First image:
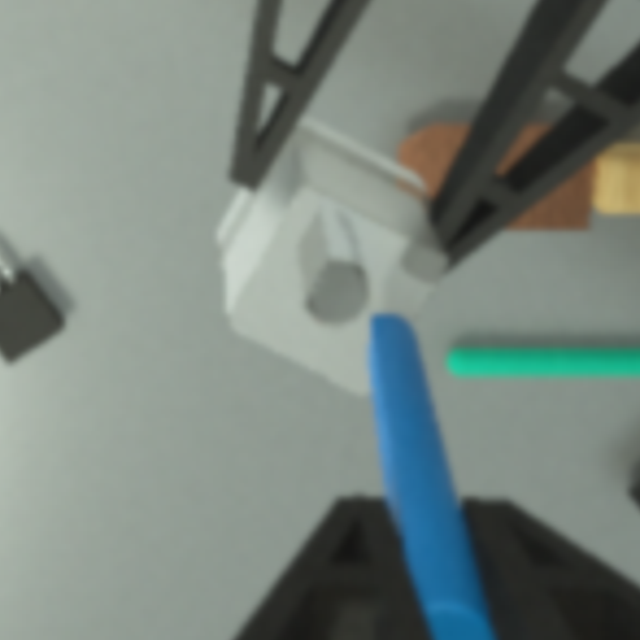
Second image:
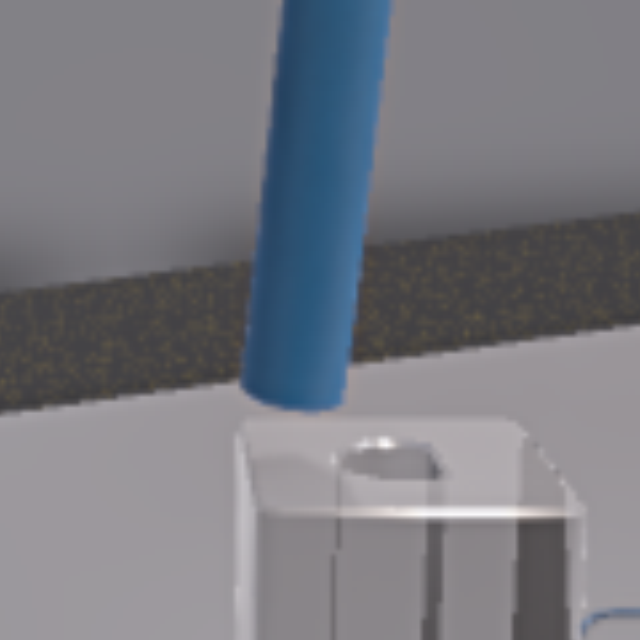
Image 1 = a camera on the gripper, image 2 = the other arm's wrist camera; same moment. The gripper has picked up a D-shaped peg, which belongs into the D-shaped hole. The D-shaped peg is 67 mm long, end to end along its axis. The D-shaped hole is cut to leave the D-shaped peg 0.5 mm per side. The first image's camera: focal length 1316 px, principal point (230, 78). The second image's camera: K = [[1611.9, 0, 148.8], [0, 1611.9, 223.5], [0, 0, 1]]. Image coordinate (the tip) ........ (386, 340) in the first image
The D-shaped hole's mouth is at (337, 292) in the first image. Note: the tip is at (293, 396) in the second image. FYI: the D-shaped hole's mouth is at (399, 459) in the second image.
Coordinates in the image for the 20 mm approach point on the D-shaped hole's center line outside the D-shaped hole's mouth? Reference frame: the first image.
(351, 360)
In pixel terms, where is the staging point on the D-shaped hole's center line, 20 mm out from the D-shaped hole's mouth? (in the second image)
(409, 165)
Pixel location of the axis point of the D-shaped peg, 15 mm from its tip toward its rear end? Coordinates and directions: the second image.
(317, 180)
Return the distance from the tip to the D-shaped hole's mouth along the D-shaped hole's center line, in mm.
4
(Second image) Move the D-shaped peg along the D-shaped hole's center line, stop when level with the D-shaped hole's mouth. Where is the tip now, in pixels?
(291, 452)
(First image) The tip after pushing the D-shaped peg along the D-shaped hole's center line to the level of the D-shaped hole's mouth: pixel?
(382, 328)
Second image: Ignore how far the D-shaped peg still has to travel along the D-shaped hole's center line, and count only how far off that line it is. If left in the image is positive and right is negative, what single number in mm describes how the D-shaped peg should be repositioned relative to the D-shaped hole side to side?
-7 mm
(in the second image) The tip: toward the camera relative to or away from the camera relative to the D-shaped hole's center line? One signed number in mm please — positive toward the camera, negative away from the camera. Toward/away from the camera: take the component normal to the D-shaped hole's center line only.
0
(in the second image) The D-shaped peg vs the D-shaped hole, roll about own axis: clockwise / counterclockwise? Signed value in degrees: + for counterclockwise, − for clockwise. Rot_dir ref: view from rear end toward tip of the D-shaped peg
+27
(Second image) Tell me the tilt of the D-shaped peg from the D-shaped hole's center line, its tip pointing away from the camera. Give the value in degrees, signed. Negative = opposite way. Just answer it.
+1
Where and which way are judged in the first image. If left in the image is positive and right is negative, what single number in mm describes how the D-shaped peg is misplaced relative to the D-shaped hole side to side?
-4 mm
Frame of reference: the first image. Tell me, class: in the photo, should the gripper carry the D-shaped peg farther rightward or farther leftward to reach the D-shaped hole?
It should carry it farther leftward.
